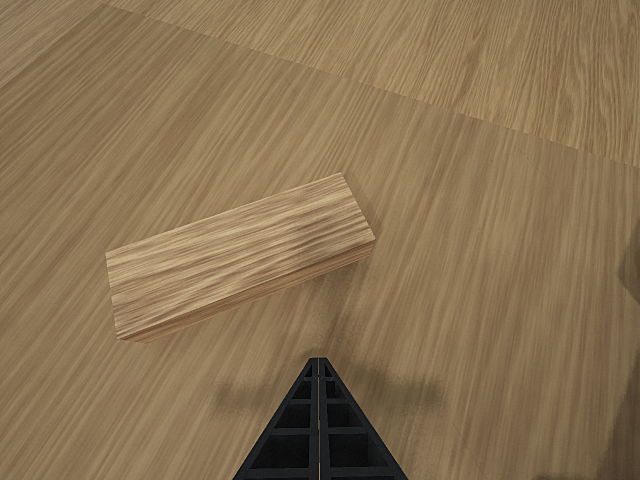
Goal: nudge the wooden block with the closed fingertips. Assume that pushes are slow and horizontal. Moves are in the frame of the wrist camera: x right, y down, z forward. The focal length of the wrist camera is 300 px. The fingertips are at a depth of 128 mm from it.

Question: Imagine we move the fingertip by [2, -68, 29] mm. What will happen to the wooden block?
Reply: It slides, and turns counterclockwise by about 25° (seen from above).
